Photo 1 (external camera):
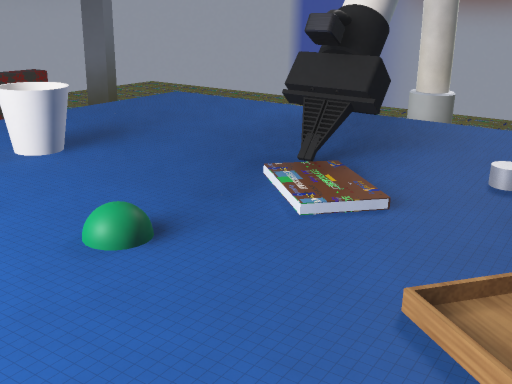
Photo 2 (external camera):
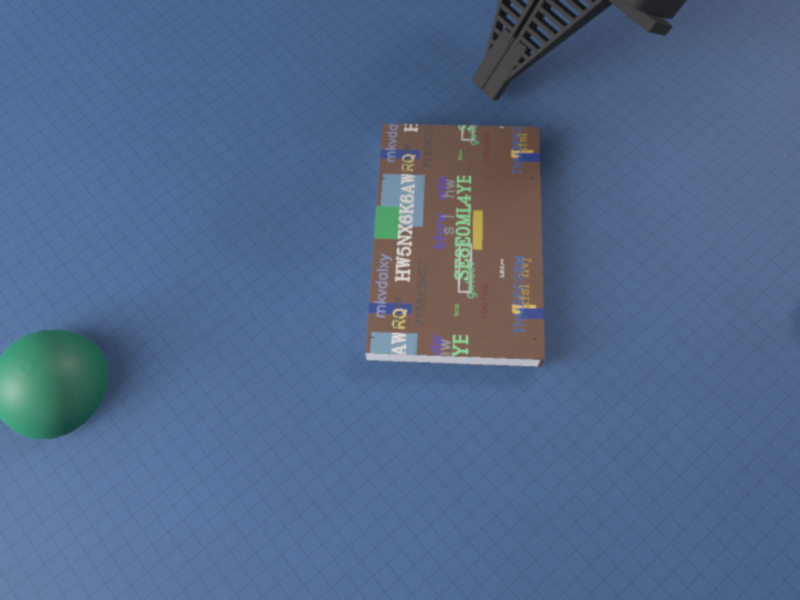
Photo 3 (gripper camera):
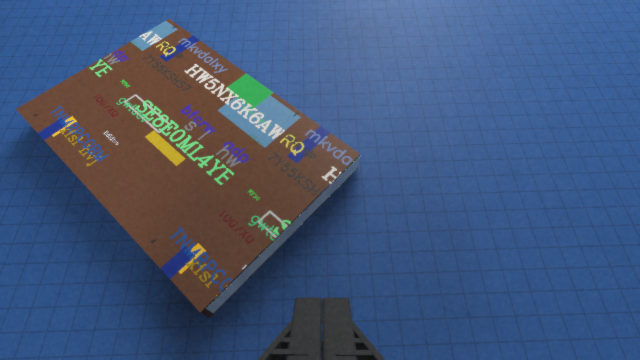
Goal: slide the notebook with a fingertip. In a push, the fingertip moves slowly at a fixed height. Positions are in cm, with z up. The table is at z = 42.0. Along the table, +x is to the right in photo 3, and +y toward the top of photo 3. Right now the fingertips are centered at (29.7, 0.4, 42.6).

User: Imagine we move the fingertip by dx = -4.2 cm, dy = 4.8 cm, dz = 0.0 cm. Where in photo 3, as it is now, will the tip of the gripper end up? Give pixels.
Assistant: (221, 188)

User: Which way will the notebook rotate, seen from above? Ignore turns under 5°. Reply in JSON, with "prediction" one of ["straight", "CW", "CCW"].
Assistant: {"prediction": "straight"}

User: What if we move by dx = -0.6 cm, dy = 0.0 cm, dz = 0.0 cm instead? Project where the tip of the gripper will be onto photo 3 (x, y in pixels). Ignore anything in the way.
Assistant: (305, 306)

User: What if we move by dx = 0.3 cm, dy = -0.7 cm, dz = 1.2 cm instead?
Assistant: (332, 322)
